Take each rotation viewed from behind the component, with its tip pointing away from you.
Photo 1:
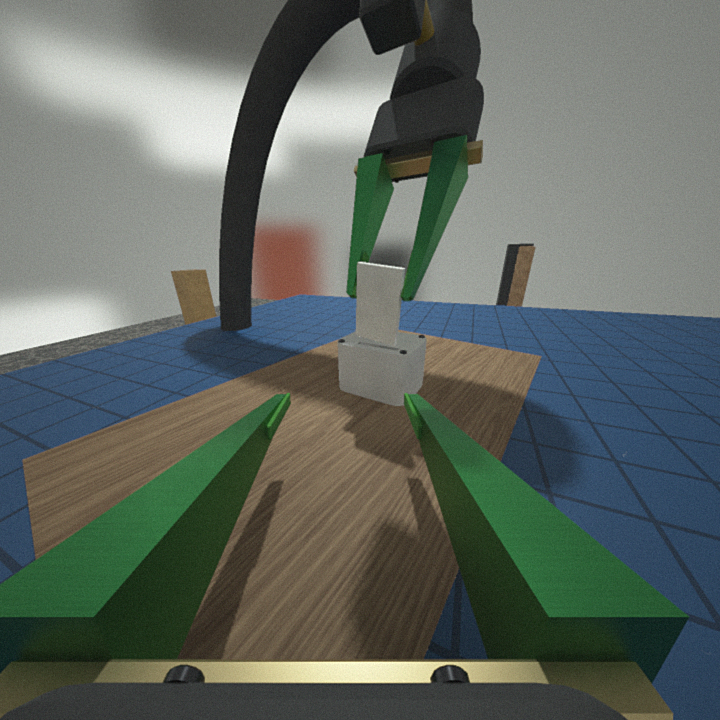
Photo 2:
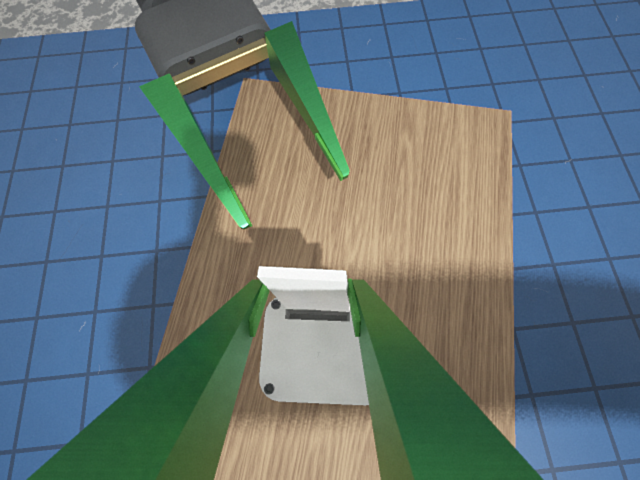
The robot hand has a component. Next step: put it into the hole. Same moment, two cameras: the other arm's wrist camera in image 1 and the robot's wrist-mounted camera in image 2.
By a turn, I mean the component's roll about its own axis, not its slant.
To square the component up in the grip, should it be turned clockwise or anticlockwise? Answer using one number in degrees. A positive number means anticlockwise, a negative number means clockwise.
5.2
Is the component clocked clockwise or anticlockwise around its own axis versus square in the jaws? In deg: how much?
clockwise, 5.2°
